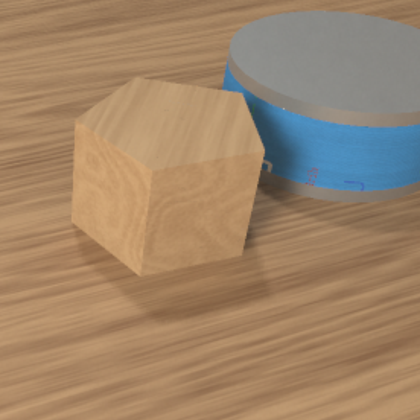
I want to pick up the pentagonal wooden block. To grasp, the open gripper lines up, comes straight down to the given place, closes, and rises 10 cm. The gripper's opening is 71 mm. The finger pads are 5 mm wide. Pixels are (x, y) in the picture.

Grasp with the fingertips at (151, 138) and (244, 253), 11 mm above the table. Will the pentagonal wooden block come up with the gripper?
Yes
